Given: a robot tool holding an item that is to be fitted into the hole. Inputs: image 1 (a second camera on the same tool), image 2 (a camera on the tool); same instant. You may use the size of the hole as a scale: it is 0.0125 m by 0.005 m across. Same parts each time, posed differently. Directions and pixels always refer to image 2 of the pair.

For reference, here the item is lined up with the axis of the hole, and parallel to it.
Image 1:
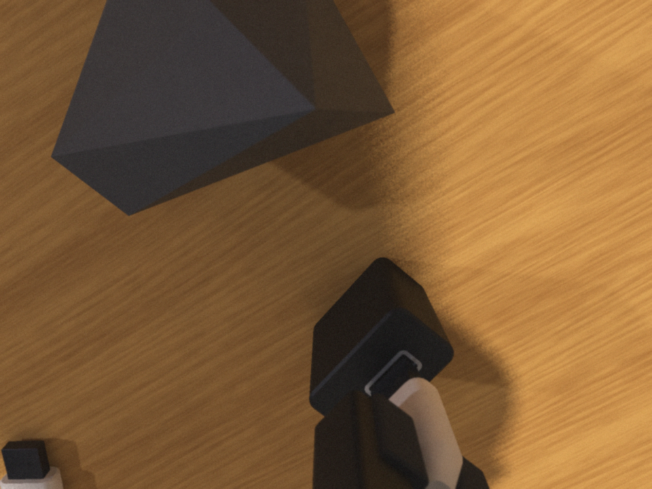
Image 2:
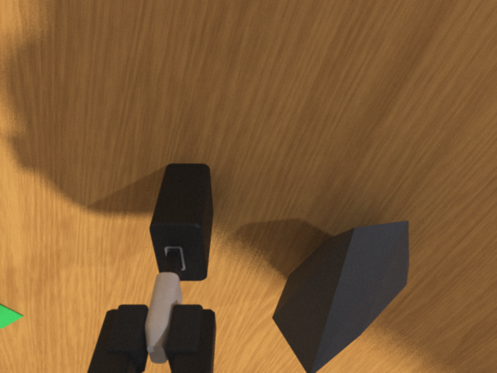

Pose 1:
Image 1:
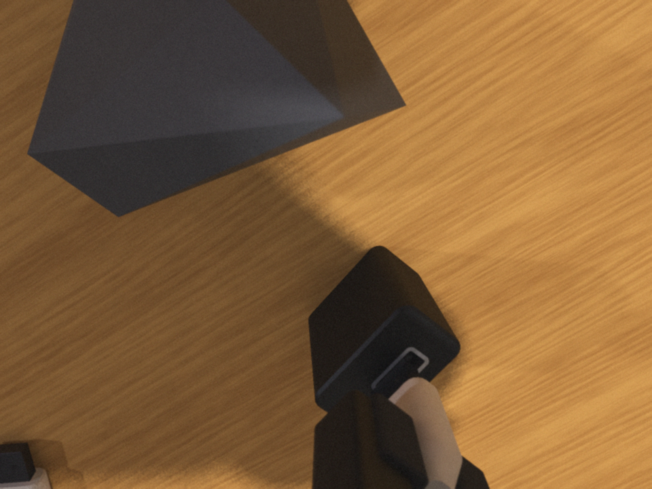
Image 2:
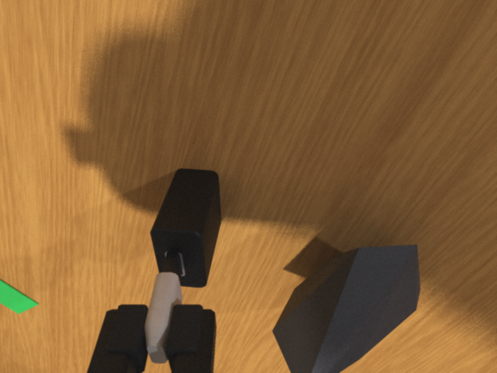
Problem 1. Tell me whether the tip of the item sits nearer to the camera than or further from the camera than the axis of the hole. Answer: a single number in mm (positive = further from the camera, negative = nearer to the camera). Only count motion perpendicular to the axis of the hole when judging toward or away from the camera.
-2
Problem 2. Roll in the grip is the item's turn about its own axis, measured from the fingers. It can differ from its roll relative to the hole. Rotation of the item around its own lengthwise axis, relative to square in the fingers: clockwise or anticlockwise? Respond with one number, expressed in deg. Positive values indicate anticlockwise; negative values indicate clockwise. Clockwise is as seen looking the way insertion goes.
1.1
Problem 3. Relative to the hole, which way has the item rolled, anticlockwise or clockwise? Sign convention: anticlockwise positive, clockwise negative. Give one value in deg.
1.1
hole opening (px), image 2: (175, 264)
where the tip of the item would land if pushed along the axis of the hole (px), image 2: (174, 260)
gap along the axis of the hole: 0 mm

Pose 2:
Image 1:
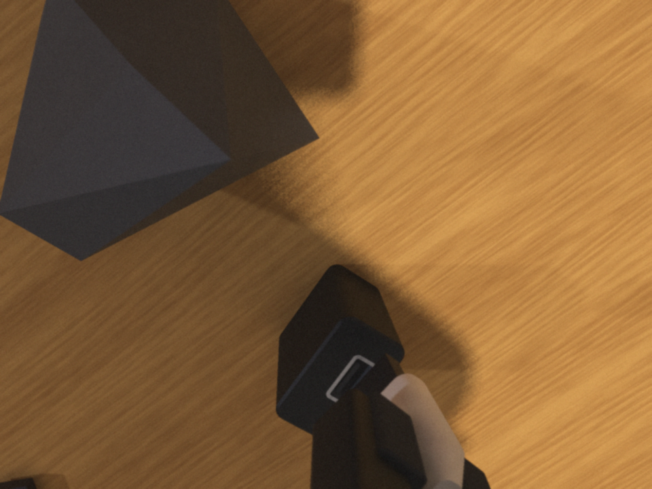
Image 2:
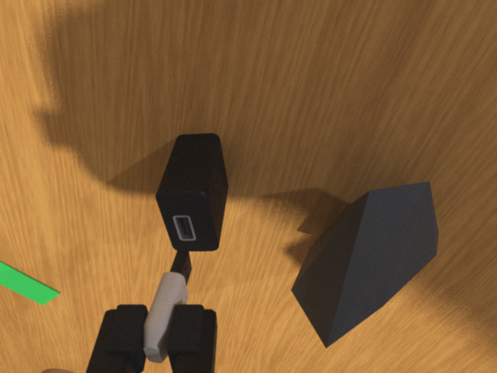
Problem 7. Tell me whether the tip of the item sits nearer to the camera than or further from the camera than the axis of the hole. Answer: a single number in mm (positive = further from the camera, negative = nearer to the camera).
8
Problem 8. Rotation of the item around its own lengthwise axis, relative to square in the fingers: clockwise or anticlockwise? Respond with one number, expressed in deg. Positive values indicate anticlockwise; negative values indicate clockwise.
0.3
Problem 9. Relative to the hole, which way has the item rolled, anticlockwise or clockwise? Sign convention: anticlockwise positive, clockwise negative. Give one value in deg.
-5.8
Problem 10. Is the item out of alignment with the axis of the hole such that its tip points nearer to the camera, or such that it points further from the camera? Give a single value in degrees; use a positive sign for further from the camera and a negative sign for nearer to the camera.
-3.5
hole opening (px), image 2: (184, 228)
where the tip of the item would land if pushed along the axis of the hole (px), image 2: (189, 242)
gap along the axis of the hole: 9 mm
